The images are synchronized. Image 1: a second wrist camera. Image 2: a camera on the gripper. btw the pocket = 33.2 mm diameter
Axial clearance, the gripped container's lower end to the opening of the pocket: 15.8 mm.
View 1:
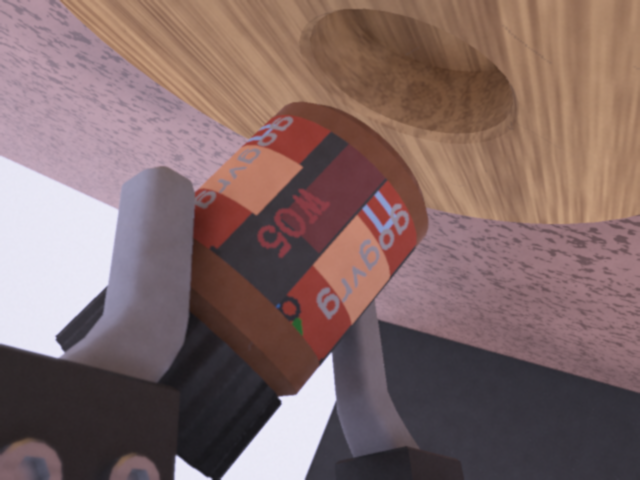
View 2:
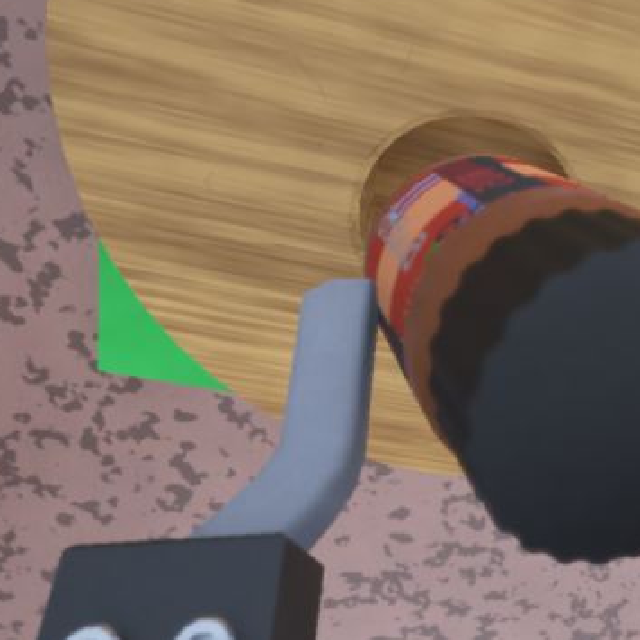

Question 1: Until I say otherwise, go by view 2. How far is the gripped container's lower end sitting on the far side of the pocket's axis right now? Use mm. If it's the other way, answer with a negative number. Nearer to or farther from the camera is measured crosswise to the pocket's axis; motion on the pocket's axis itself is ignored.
-1.3
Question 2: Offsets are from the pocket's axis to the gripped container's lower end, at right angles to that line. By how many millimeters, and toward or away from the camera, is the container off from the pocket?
1.3 mm toward the camera.
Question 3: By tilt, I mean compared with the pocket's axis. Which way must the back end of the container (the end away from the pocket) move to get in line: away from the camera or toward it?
Away from the camera
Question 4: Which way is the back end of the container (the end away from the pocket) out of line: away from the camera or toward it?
Toward it
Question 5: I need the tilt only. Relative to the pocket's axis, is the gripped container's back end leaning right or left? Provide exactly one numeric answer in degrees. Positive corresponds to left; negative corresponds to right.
-18
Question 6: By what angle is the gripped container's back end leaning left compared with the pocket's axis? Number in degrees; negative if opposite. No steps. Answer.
-18
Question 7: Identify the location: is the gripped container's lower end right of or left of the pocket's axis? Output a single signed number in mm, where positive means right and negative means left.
1.3
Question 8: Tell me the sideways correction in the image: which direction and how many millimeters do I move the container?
Left, 1.3 mm
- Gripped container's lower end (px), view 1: (356,170)
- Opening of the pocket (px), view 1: (404,86)
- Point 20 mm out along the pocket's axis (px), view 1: (356,200)
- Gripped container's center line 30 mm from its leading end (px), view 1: (220,318)
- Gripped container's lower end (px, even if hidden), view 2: (474,261)
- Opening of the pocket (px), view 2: (470,228)
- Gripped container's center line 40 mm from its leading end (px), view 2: (609,384)
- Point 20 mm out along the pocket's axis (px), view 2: (461,282)
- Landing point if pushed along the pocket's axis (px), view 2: (480,222)
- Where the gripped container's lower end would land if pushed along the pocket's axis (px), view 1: (394,80)
